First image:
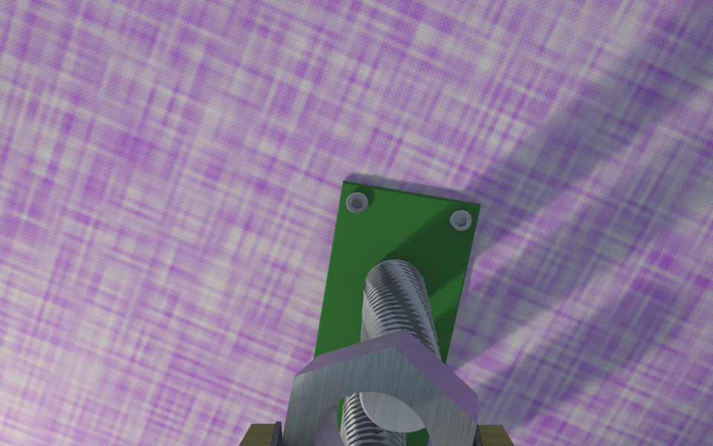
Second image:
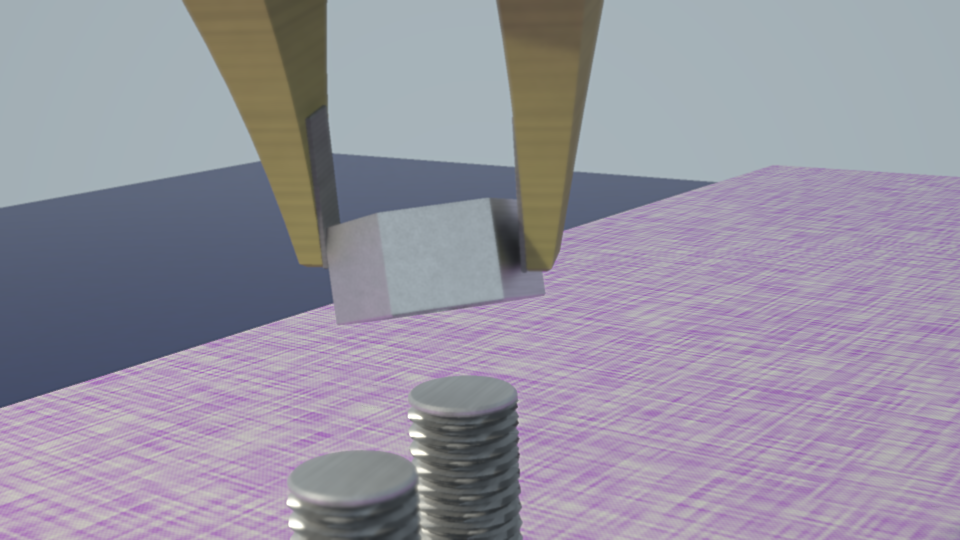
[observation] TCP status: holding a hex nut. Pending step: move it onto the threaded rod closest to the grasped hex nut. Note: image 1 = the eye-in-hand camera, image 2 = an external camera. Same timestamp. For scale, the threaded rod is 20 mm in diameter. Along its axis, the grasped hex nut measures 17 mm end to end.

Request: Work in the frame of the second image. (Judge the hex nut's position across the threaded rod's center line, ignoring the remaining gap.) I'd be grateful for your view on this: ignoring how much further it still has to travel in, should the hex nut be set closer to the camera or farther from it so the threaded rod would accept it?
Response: closer
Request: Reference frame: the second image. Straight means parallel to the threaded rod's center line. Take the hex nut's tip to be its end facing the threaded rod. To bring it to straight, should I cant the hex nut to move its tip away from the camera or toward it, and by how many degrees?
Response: Tip away from the camera, 15°
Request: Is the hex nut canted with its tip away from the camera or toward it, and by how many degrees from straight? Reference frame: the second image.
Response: Tip toward the camera, 15°
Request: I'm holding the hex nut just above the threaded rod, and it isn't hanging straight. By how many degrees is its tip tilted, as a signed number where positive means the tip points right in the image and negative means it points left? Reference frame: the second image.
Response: 6°
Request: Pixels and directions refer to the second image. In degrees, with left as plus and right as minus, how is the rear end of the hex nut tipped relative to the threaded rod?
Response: +6°
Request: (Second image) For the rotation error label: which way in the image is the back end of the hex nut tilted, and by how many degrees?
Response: Left, 6°
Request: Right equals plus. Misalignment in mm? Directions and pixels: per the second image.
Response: -3.0 mm
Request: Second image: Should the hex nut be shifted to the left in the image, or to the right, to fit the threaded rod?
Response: It should be shifted to the right.
